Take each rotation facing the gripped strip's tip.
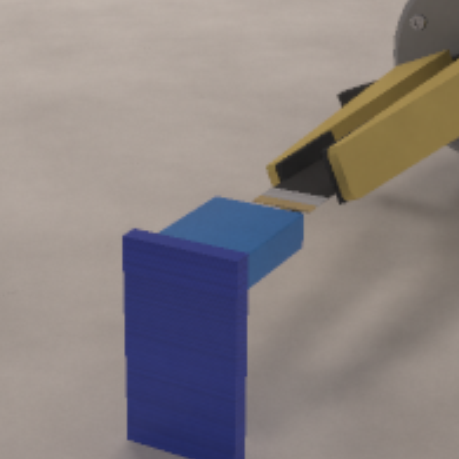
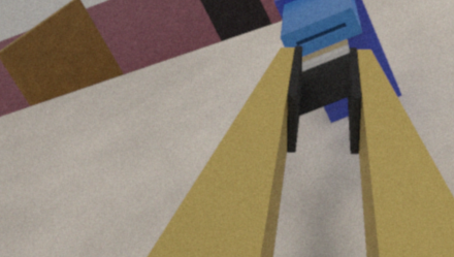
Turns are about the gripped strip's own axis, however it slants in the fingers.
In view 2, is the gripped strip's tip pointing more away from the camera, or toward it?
Away

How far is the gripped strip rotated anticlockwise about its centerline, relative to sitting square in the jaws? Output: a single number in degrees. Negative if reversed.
-24
